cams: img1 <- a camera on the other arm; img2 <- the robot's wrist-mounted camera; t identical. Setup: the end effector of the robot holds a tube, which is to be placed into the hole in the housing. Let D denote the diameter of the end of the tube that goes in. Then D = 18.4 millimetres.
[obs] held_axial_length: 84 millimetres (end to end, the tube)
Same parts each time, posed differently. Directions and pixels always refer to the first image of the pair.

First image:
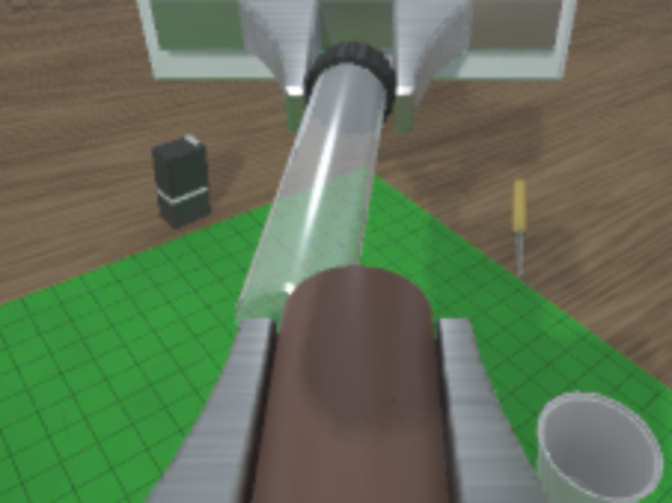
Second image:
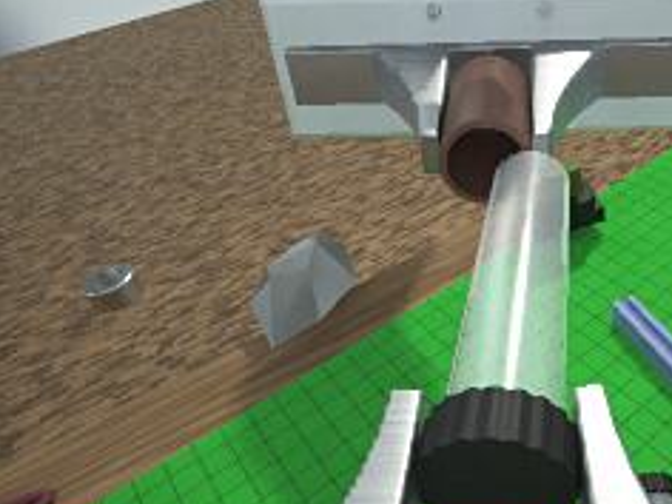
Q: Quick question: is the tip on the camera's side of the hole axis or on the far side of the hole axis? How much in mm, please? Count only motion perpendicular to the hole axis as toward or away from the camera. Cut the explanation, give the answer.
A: Far side, 5.7 mm
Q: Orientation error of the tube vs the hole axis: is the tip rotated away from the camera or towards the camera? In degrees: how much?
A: Away, 1°
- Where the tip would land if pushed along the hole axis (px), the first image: [289, 337]

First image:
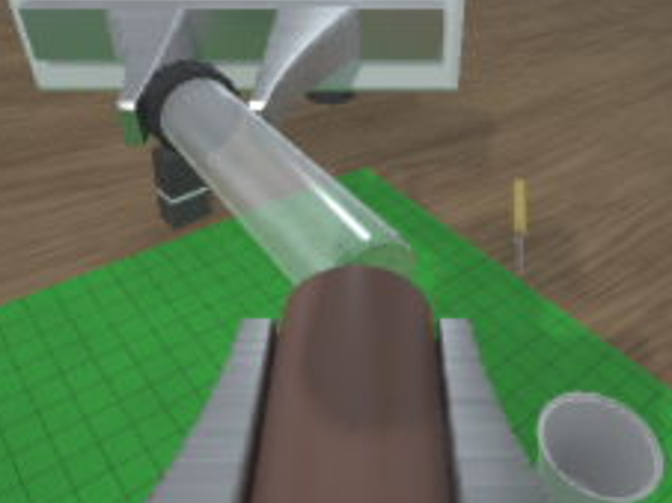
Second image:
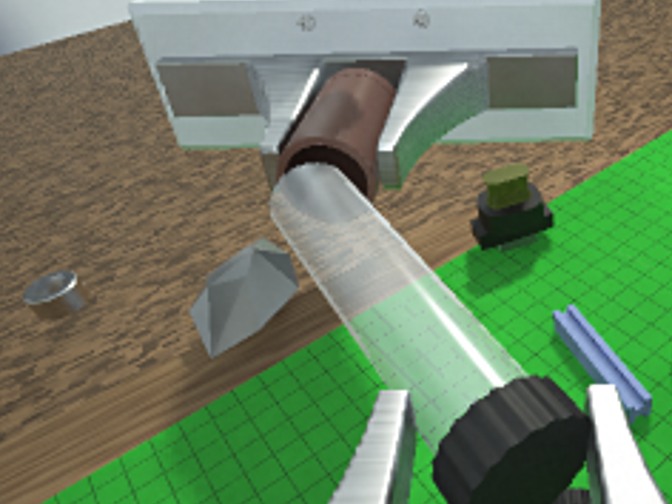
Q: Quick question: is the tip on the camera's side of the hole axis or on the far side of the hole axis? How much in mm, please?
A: Far side, 0.1 mm
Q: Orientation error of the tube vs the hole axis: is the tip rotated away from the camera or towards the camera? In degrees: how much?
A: Towards, 5°
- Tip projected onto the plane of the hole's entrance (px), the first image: [371, 318]

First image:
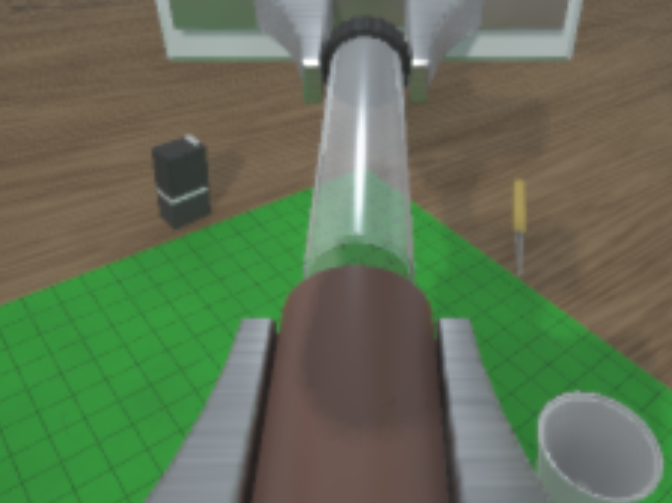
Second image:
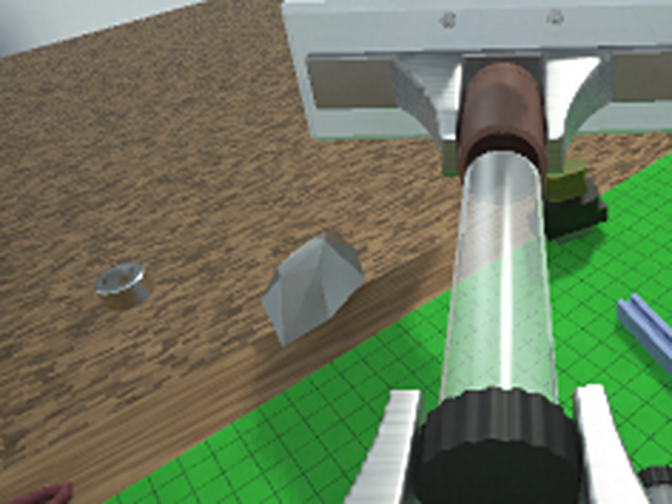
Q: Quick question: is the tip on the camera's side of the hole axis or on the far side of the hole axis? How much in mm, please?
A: 0.0 mm
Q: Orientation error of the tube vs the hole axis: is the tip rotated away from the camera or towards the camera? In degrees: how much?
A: 0°
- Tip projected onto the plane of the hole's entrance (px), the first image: [357, 318]

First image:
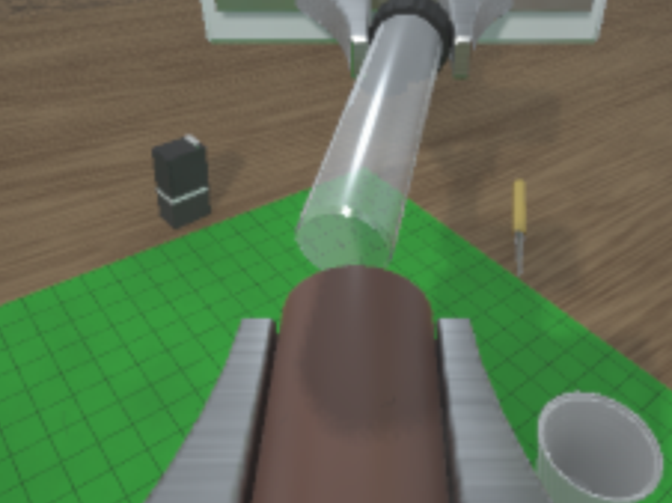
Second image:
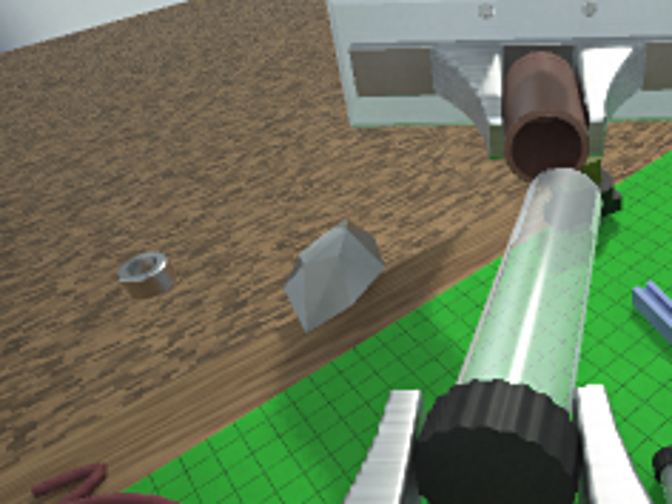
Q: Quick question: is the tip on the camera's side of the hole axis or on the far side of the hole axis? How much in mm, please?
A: Far side, 3.8 mm
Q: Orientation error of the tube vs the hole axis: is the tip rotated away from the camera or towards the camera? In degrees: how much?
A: Away, 5°
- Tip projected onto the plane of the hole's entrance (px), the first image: [337, 333]
